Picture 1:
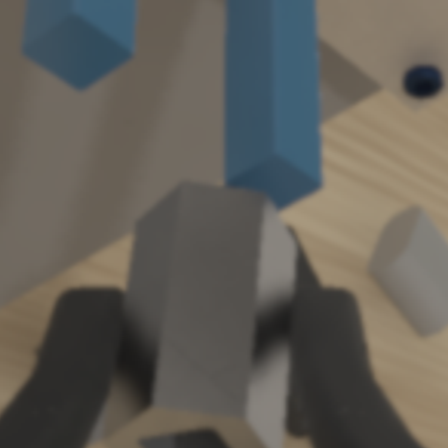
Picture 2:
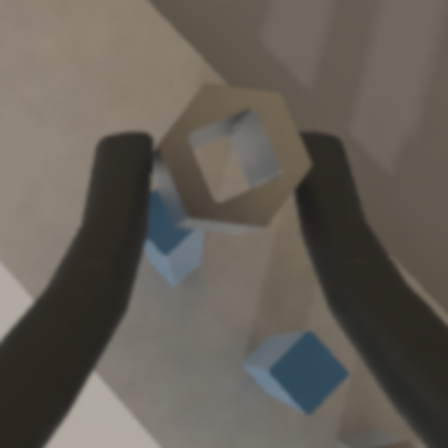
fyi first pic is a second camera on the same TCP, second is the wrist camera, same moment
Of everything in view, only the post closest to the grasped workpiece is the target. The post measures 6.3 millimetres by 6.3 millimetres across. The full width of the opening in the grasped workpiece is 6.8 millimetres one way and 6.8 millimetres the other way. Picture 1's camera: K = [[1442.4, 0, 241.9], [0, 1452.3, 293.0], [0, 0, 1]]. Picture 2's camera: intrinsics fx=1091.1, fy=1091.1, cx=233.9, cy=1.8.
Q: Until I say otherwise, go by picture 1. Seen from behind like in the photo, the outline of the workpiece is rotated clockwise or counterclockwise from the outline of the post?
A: clockwise
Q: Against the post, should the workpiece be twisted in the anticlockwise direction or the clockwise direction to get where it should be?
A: anticlockwise
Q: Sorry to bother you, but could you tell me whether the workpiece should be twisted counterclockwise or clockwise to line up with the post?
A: Counterclockwise
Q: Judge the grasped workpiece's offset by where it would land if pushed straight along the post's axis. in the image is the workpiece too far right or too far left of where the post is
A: too far left
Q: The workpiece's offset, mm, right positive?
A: -4.9 mm
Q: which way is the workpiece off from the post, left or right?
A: left
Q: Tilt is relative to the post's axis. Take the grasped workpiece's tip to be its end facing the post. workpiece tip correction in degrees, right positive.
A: -4
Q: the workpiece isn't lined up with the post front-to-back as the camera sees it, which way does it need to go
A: forward, toward the camera
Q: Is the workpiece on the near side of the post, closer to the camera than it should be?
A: No
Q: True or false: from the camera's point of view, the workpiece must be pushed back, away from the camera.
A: False
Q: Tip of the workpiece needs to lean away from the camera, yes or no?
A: No
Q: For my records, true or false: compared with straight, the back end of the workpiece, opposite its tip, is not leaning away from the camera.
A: True
